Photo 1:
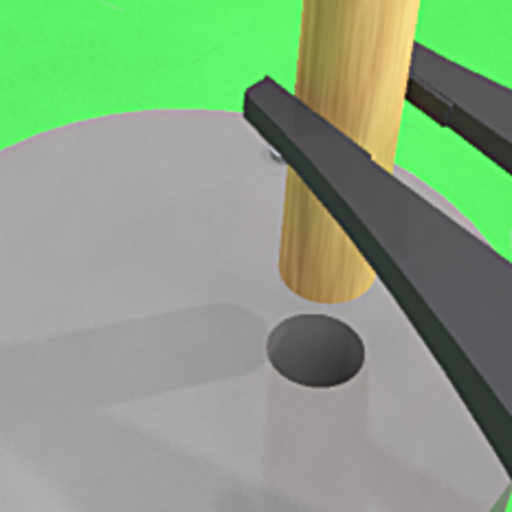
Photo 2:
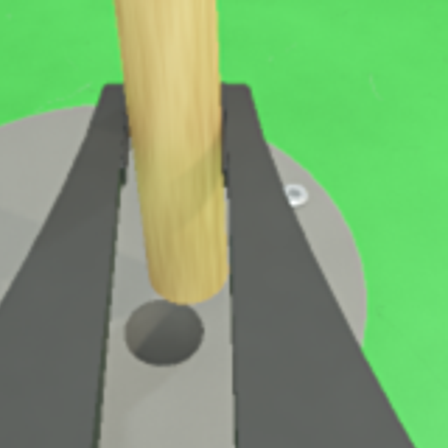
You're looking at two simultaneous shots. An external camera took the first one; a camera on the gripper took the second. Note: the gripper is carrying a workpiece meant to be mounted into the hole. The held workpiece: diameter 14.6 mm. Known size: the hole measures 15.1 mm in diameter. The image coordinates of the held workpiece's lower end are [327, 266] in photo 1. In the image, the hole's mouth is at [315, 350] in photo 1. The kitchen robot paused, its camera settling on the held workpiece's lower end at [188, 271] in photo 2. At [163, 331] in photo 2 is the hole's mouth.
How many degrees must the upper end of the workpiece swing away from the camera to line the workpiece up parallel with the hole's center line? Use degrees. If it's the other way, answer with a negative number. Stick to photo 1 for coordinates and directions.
+2
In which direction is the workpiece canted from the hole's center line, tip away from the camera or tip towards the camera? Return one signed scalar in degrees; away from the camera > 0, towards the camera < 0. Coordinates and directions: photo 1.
+2
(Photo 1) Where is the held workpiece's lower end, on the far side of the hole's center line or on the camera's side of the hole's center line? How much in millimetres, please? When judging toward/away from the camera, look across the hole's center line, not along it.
far side, 6.1 mm
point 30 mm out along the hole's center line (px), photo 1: [340, 214]
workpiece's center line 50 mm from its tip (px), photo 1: [358, 16]
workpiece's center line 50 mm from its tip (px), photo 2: [169, 54]
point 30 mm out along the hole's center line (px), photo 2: [160, 223]
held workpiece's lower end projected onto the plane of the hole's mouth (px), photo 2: [188, 313]
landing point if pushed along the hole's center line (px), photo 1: [317, 320]
